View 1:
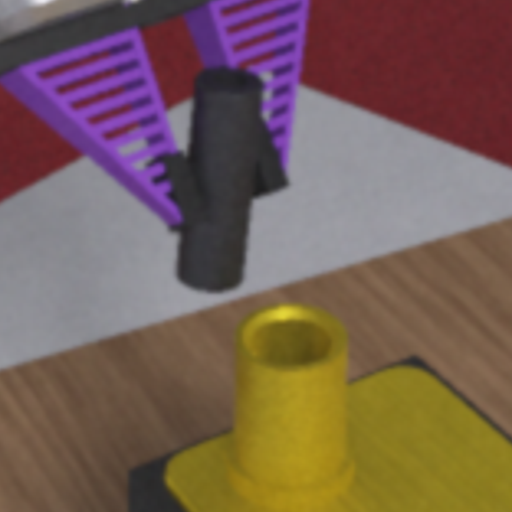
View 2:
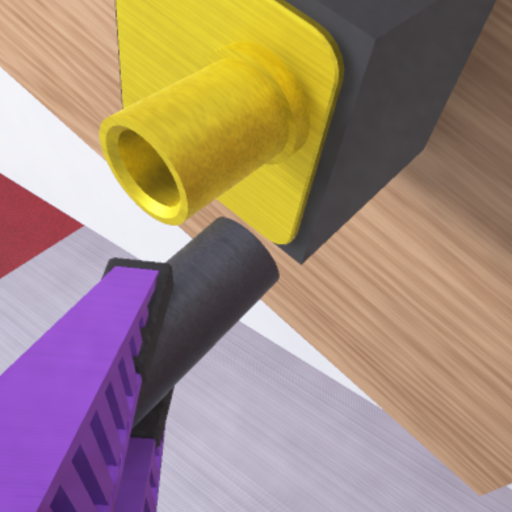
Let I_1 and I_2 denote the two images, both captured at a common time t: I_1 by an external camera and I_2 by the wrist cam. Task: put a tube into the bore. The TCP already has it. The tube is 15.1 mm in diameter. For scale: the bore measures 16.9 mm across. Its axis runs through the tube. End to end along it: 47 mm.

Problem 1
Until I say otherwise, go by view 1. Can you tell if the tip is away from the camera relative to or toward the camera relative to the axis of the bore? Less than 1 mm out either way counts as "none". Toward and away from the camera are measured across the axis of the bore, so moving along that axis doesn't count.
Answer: Away
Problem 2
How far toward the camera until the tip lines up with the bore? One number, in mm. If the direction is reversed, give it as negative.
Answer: 20.8
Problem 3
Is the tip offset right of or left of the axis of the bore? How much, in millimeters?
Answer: Left, 17.2 mm
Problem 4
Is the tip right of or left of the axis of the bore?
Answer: Left
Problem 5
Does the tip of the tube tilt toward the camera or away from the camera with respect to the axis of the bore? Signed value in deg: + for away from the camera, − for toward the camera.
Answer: -4
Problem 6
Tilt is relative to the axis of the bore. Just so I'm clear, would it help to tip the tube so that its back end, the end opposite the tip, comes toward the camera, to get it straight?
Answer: Yes
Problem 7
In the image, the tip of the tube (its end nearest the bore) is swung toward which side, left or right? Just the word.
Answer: left
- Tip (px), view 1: [209, 275]
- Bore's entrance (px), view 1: [290, 336]
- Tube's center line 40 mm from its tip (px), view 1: [227, 108]
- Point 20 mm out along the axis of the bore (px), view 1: [291, 254]
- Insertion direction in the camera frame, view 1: [0.01, 0.94, 0.34]
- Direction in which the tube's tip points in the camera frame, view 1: [-0.10, 0.96, 0.28]
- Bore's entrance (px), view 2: [142, 173]
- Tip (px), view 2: [246, 251]
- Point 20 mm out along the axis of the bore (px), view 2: [44, 233]
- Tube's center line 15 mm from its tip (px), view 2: [179, 312]
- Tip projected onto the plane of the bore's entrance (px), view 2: [250, 247]
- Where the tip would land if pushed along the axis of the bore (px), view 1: [209, 279]
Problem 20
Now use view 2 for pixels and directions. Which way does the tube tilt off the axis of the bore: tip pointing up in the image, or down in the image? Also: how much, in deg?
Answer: Up, 4°
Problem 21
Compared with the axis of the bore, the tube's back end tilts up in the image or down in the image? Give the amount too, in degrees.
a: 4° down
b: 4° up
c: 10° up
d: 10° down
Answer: a
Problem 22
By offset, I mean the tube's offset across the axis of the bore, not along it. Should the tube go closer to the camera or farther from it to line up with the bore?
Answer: Farther
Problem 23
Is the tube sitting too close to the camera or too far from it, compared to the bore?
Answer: Too close
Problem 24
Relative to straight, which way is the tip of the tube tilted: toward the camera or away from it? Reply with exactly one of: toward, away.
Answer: toward
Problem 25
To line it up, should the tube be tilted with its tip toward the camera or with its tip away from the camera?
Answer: Tilt it 6° with its tip away from the camera.
